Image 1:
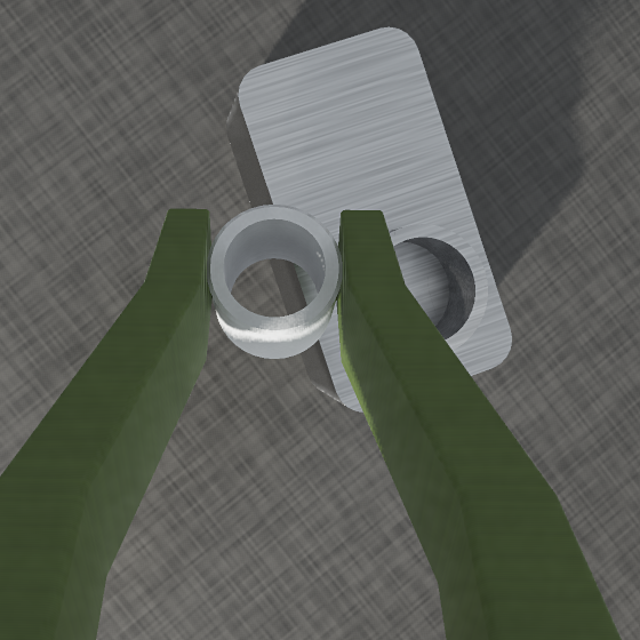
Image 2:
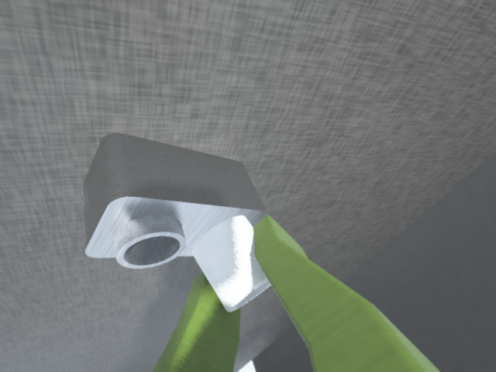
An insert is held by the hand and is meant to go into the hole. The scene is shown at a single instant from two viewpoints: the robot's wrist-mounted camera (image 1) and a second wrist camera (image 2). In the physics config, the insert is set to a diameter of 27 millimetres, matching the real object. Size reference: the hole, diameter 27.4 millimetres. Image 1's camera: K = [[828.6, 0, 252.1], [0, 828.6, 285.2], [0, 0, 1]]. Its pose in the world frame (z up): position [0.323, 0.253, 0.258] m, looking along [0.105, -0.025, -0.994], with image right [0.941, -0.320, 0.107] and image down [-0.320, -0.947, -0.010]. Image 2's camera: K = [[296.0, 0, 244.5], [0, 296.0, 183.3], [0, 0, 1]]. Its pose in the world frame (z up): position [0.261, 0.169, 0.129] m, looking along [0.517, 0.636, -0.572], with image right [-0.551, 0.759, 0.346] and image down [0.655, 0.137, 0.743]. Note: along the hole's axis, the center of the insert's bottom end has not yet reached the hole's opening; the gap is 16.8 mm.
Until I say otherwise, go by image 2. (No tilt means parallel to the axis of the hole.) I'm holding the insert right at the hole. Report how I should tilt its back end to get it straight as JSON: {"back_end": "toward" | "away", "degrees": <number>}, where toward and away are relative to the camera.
{"back_end": "toward", "degrees": 7}

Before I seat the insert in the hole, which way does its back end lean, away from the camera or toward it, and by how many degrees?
Away from the camera, by 7 degrees.

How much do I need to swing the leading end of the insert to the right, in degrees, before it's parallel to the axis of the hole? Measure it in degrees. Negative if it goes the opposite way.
15

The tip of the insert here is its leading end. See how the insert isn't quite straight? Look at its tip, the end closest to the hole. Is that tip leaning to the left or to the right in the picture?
Left

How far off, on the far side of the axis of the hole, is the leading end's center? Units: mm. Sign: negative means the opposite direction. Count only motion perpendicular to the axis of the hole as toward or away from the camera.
-26.6

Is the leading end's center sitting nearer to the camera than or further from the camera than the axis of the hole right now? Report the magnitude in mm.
nearer, 26.6 mm
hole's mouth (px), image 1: (423,290)
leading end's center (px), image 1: (274,300)
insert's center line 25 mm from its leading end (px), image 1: (274,270)
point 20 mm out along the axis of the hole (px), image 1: (450,290)
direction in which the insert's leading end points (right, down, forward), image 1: [0.02, 0.26, 0.97]
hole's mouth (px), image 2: (152,251)
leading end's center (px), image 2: (220,236)
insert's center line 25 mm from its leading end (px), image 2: (253,286)
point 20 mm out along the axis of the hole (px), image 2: (160,289)
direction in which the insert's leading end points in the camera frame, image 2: [-0.56, -0.73, 0.39]
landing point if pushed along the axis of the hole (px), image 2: (209,205)
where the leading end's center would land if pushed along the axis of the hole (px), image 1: (265,300)
